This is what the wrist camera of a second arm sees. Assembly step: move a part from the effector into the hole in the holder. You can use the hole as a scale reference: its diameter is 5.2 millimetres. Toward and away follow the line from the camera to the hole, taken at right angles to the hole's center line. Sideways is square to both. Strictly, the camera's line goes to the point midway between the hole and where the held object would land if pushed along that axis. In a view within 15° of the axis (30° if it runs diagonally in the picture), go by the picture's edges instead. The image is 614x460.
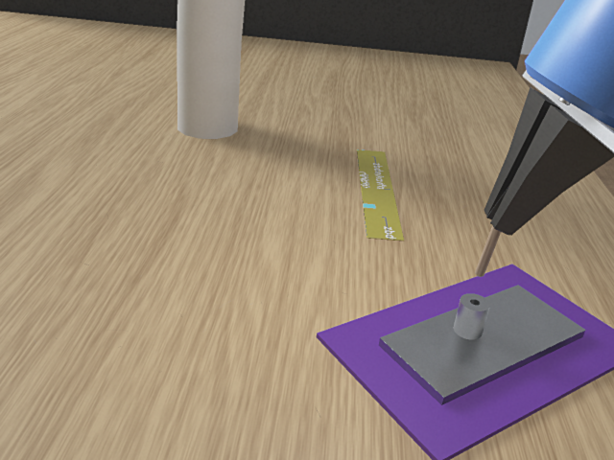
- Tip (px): [479, 274]
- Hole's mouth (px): [475, 302]
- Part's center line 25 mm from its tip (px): [494, 235]
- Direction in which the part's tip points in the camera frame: [-0.15, 0.82, 0.55]
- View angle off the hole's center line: 56°
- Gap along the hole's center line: 14 mm
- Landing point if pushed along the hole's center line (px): [473, 296]
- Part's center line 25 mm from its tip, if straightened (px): [489, 233]

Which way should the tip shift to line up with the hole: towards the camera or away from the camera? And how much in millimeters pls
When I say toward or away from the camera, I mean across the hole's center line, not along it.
Towards, 5 mm

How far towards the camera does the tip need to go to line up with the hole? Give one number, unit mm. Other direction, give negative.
5

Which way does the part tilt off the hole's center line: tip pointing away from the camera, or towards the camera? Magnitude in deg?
Away, 3°

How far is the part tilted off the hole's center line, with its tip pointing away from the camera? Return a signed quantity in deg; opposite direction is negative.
3

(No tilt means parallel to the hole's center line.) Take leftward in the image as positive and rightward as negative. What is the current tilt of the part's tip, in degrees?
5°

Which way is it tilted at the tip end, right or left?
left
